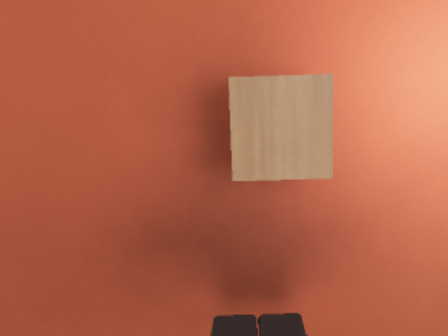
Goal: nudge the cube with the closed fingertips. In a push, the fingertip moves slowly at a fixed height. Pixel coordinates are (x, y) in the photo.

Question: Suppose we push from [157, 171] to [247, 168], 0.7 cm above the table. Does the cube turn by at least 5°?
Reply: Yes
